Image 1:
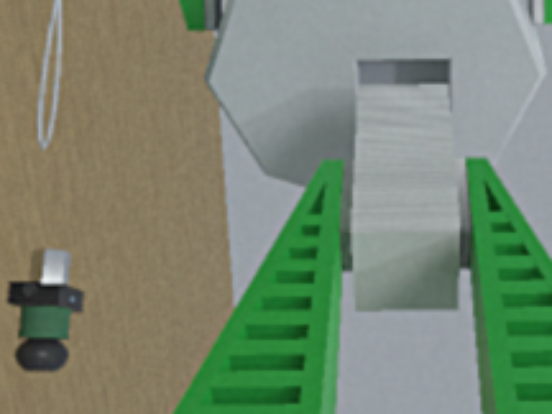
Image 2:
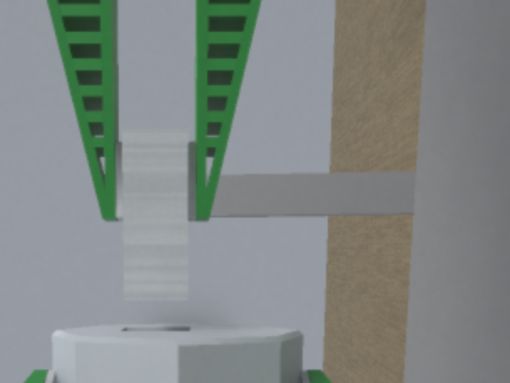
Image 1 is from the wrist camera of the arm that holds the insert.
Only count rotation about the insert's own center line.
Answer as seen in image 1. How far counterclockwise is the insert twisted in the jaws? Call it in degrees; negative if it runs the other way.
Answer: 0.0
